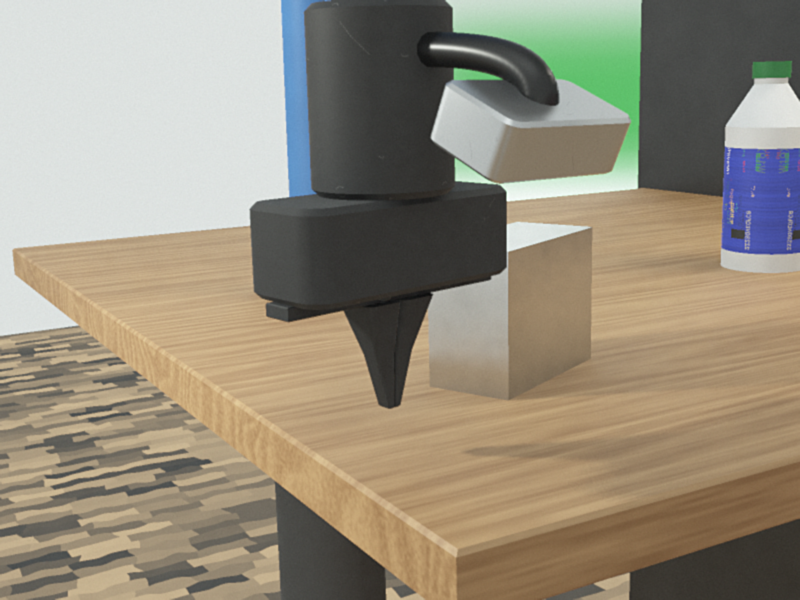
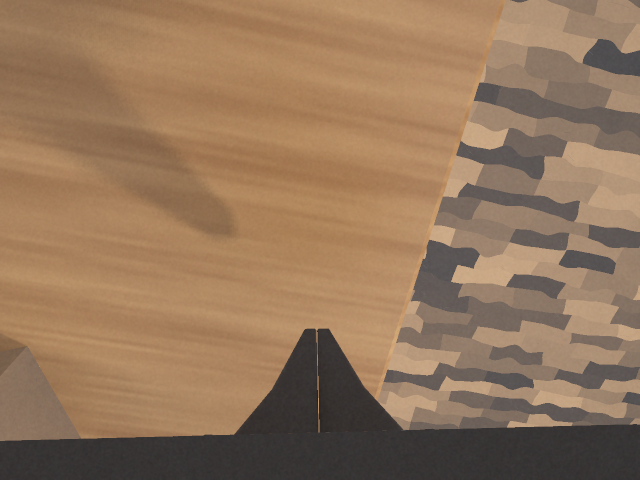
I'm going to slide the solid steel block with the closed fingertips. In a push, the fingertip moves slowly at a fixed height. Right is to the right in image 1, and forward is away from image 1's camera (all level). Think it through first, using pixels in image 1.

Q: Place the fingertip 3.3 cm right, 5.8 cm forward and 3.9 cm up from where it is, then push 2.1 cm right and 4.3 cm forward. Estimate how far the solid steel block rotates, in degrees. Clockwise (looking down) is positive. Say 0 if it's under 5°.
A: Center of mass: [513, 304]
Path: [456, 292] to [492, 275]
The line of the push goes through the center of mass.
That leaves almost no lever to turn it.
Answer: 0
